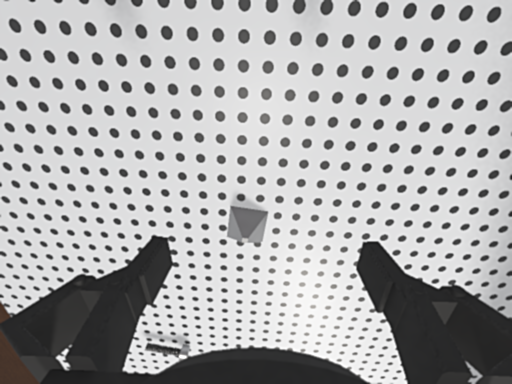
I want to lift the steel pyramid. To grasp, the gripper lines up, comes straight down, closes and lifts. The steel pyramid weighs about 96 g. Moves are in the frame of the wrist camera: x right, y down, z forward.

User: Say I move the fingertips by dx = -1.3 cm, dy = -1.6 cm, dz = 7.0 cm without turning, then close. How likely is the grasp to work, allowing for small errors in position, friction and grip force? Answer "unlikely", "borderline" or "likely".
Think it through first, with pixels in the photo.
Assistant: Open fingertips: (186, 210) and (305, 212)
Their height above the table: 1.7 cm
Way in: clear.
Between the pads: nothing. They close 0.6 cm to the side of it.
Answer: unlikely

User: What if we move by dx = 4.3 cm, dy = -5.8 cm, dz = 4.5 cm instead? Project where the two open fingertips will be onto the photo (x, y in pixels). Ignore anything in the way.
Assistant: (251, 158) and (389, 159)

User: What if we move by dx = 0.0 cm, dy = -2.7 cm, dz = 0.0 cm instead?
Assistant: (171, 201) and (358, 204)

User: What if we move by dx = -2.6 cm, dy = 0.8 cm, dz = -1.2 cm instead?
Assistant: (108, 274) and (315, 280)

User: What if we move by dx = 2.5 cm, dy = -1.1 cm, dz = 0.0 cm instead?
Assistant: (217, 230) and (406, 233)

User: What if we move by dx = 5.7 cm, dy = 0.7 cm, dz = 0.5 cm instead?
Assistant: (274, 260) and (458, 265)

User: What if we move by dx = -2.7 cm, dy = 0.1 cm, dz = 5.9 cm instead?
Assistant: (165, 232) and (290, 234)

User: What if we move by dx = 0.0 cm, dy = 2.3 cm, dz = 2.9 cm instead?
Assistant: (187, 273) and (338, 277)
